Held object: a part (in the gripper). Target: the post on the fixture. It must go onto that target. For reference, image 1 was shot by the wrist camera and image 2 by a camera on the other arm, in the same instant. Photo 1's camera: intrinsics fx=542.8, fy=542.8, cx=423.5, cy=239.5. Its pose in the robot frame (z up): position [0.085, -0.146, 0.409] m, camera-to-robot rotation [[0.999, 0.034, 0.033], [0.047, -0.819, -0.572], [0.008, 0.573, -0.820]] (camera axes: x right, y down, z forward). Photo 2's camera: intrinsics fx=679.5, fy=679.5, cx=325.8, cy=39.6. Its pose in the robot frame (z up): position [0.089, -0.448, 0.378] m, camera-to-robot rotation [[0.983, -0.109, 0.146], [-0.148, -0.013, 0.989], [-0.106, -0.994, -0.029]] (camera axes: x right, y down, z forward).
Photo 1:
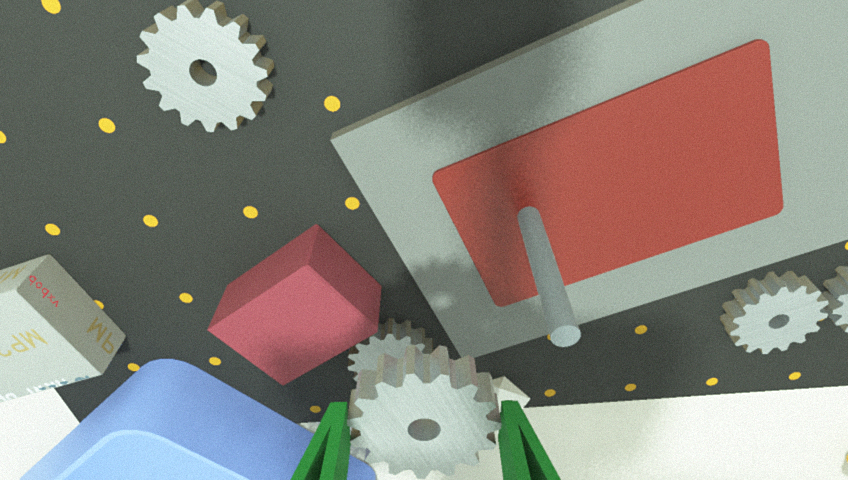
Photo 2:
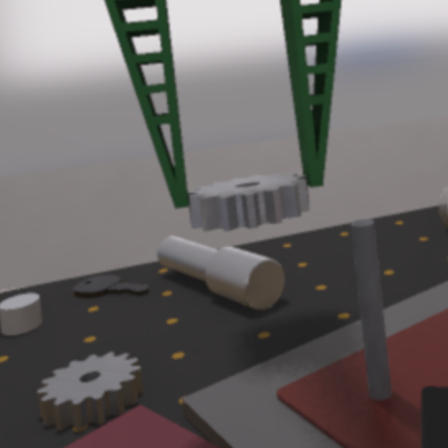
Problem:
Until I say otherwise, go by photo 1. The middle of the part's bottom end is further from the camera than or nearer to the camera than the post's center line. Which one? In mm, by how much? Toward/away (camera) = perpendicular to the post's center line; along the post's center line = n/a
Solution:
further, 4.0 mm
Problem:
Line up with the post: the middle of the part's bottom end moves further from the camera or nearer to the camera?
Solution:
nearer
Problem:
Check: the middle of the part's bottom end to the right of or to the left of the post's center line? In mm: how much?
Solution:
left, 36.0 mm
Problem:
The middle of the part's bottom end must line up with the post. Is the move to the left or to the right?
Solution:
right
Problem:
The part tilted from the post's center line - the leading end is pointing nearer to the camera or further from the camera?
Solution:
further
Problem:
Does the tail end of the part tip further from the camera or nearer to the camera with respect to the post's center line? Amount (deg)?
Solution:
nearer, 4.2 degrees
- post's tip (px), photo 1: (565, 336)
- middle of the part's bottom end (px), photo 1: (423, 399)
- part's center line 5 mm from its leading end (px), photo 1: (424, 416)
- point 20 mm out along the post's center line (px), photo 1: (586, 403)
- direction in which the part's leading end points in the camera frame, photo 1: [-0.01, -0.51, 0.86]
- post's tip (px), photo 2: (362, 222)
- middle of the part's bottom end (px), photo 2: (251, 215)
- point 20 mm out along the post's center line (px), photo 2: (355, 159)
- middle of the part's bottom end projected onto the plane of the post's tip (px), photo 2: (255, 251)
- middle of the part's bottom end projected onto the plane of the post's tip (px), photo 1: (423, 365)
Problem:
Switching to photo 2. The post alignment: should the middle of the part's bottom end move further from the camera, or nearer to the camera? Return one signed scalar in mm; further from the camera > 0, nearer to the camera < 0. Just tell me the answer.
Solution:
+15.0
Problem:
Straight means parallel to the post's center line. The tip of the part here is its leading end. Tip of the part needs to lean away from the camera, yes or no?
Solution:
Yes
